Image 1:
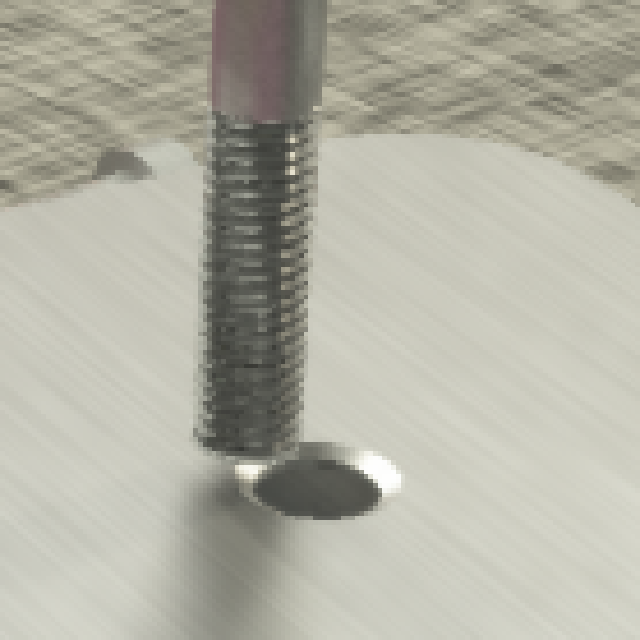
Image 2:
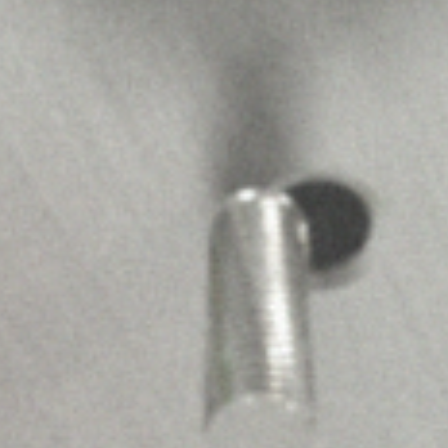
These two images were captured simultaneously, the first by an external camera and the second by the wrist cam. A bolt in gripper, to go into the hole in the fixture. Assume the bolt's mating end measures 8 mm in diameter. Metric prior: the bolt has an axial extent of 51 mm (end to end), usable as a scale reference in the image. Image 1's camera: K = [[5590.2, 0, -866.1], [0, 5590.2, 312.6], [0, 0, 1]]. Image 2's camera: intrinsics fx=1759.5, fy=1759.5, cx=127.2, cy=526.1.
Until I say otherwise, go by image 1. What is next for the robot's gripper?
Shift the bolt 5.2 mm to the right and 0.9 mm nearer to the camera. Then slide it straight in.
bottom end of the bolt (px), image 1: [245, 441]
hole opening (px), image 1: [317, 480]
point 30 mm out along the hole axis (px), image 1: [342, 96]
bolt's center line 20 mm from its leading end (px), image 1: [259, 188]
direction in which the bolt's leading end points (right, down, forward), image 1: [0.04, 0.89, 0.45]
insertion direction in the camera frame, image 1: [0.04, 0.89, 0.45]
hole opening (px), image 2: [317, 232]
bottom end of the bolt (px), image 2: [256, 230]
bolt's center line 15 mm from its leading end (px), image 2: [258, 340]
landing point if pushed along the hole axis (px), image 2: [256, 215]
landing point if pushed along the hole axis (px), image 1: [243, 469]
